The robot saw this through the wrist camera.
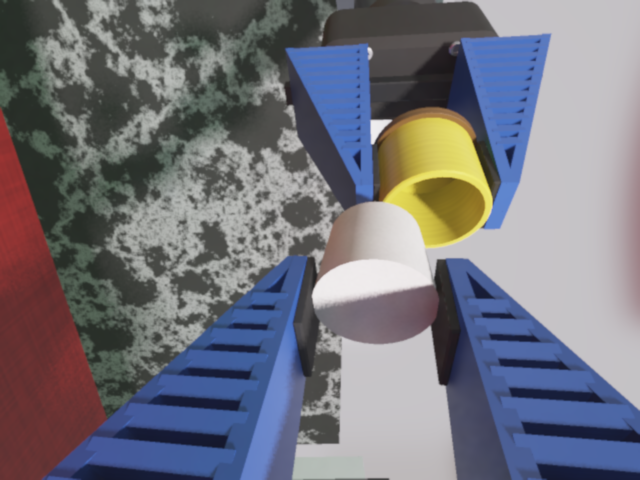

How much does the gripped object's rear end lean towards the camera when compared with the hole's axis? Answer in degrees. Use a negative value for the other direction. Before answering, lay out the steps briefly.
If it were straight, the gripped object would be seen about 49° from end-on
It's seen about 39° from end-on
Its rear end leans 49 - 39 = 10° nearer to the camera, so its leading end points further from the camera
Answer: 10
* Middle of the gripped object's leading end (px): (374, 239)
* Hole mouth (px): (434, 214)
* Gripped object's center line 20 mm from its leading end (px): (374, 295)
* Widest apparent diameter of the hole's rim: 101 px
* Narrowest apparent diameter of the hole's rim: 66 px
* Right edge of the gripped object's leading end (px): (420, 234)
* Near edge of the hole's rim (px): (432, 177)
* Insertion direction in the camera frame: [0.06, -0.75, 0.65]
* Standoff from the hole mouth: 8.2 mm
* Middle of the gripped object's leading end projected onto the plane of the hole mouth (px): (373, 217)
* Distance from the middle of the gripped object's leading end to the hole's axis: 16.4 mm
